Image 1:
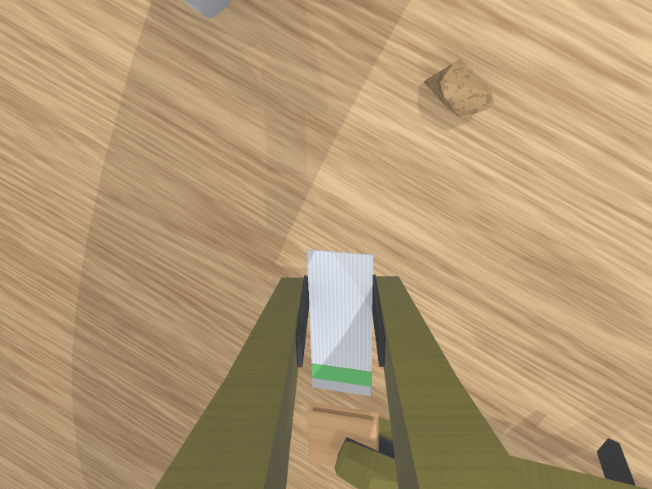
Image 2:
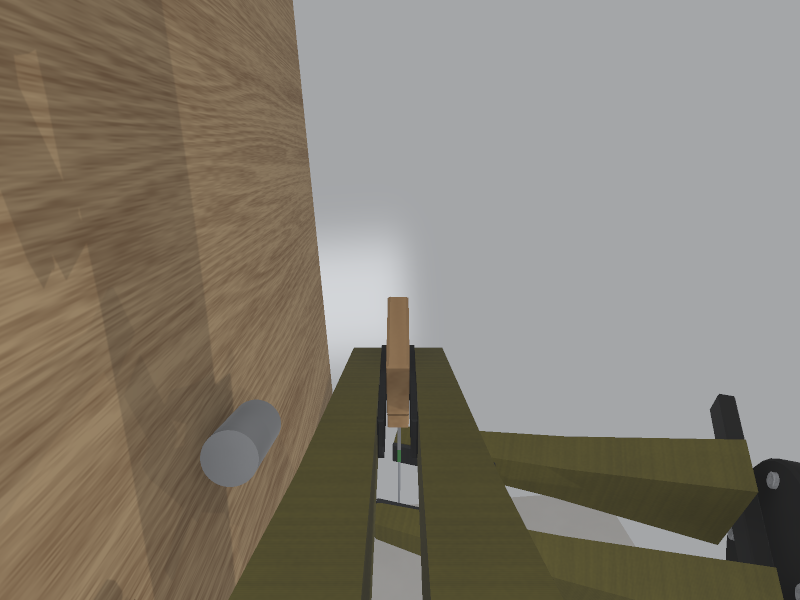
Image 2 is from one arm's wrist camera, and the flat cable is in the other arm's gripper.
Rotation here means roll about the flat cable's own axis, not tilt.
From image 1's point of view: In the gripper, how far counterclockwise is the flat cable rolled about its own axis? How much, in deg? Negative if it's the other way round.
-13
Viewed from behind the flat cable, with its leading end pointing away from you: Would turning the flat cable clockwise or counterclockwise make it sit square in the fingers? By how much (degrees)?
counterclockwise, 13°
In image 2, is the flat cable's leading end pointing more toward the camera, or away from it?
toward
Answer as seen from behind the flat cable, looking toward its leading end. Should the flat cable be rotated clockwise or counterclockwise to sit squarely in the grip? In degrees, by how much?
counterclockwise, 13°
